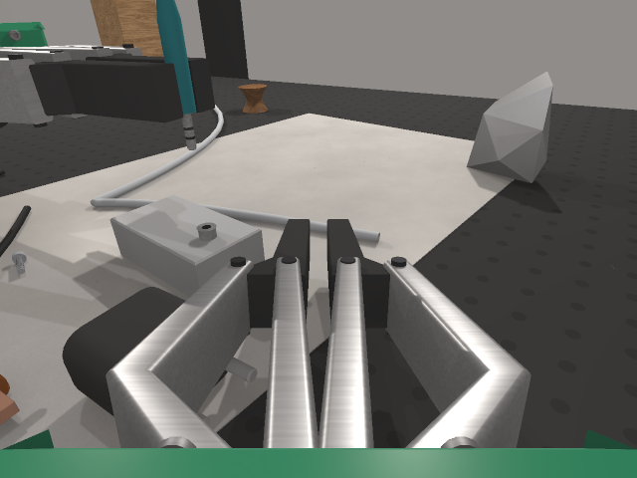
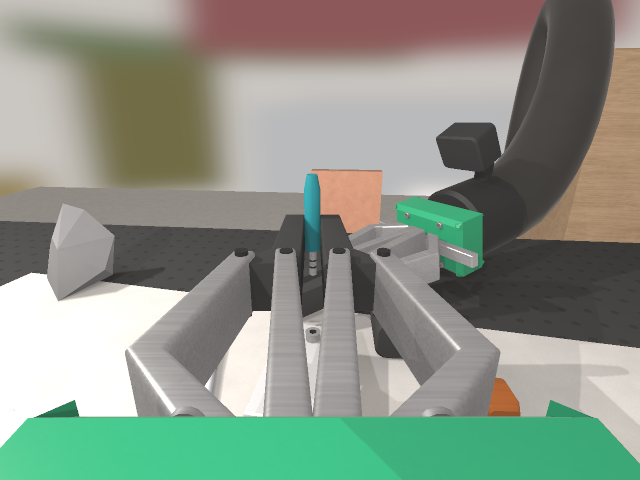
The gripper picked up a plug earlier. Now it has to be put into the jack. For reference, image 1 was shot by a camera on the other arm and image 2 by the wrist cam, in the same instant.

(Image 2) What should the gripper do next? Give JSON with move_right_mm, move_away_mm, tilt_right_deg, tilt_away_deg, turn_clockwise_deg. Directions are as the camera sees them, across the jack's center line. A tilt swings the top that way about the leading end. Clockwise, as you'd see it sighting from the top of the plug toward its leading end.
{"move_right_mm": 0.0, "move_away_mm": -0.1, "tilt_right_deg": 1, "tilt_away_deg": 0, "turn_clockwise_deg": 0}
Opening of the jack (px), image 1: (206, 227)
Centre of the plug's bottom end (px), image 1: (192, 149)
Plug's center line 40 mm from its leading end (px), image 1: (171, 32)
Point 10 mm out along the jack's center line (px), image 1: (202, 205)
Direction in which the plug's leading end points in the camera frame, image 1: [0.02, 0.87, 0.48]
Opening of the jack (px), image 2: (312, 331)
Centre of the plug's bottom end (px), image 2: (313, 274)
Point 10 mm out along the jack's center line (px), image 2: (312, 315)
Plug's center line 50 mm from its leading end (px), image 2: (312, 176)
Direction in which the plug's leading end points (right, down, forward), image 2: [0.01, 0.94, 0.33]
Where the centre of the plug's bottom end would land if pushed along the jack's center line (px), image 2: (313, 331)
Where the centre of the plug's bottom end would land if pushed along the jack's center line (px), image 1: (206, 227)
